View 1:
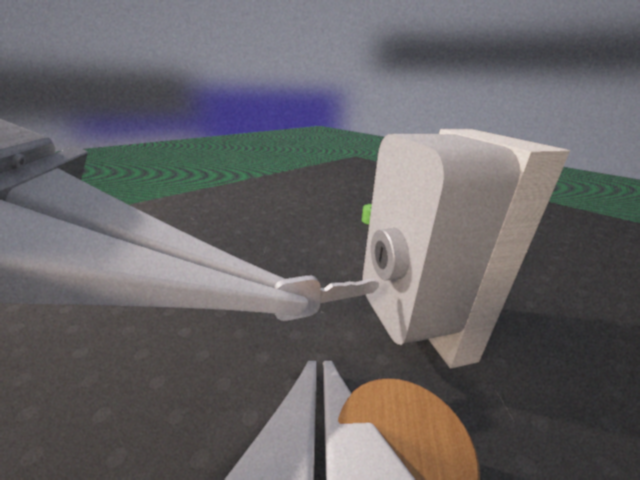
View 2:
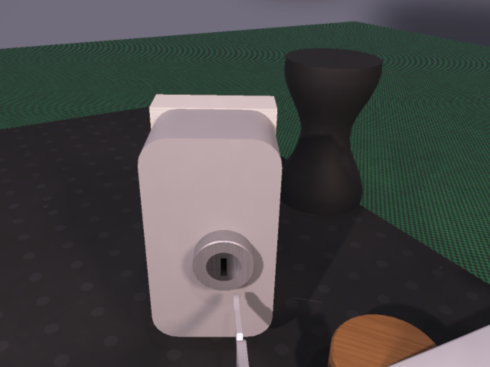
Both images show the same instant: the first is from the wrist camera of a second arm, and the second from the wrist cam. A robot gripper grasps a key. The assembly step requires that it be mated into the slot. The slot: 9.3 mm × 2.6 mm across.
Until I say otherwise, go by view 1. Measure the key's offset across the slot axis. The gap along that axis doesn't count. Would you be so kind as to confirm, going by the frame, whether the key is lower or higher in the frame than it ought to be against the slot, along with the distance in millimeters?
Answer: Lower, 14.4 mm
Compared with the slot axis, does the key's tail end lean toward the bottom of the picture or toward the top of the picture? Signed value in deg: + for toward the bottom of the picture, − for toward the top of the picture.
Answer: +1.8
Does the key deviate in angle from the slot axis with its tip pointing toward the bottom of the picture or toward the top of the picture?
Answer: Up
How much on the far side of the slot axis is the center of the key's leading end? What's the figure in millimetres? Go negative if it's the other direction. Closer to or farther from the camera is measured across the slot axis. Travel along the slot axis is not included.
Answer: +4.5
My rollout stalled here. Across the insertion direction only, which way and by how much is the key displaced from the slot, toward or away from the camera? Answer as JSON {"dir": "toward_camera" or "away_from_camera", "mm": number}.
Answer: {"dir": "away_from_camera", "mm": 4.5}
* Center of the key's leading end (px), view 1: [378, 284]
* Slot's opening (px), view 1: [381, 254]
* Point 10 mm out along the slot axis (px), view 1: [362, 257]
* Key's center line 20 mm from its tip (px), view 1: [341, 290]
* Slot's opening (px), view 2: [223, 267]
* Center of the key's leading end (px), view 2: [235, 296]
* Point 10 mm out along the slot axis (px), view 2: [223, 282]
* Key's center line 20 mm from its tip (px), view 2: [238, 331]
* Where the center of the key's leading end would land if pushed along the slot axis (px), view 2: [235, 293]
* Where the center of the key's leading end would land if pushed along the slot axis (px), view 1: [381, 283]
